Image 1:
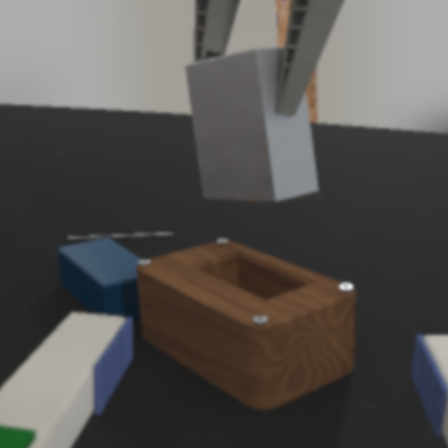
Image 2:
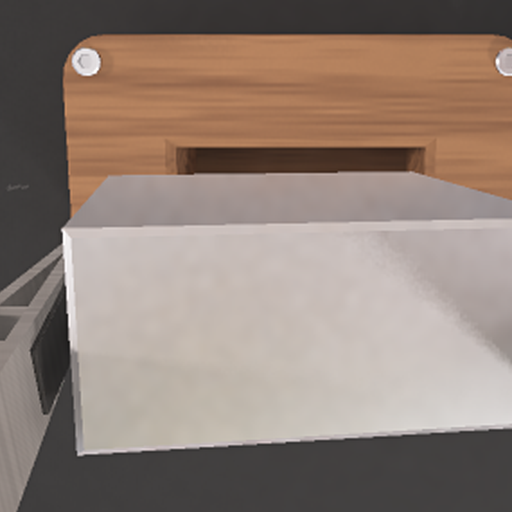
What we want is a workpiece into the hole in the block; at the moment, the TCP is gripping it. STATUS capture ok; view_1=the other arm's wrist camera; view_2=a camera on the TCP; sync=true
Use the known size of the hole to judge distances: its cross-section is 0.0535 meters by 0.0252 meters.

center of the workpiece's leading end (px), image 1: [258, 196]
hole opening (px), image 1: [250, 273]
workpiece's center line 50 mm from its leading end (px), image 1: [243, 80]
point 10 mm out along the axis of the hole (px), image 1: [250, 252]
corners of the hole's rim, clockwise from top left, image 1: [194, 265], [237, 252], [312, 281], [267, 297]
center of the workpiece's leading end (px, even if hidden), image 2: [264, 240]
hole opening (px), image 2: [300, 206]
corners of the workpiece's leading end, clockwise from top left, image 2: [114, 180], [406, 176], [402, 295], [120, 305]
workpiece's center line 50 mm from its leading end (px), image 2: [311, 310]
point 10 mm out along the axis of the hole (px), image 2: [300, 212]
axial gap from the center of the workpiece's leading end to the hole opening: 36.8 mm
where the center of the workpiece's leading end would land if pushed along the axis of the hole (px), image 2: [273, 213]
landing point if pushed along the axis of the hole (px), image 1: [261, 275]

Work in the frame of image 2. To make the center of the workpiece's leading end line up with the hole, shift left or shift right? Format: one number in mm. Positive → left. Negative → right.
-5.9

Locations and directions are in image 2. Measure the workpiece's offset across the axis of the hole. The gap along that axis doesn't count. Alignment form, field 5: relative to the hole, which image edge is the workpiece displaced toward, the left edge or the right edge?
Left edge

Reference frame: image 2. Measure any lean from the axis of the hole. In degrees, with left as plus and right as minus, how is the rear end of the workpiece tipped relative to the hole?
-9°

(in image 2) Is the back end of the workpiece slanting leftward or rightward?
It slants rightward.

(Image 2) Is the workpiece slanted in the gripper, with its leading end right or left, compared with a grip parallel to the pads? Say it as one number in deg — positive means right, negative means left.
-9
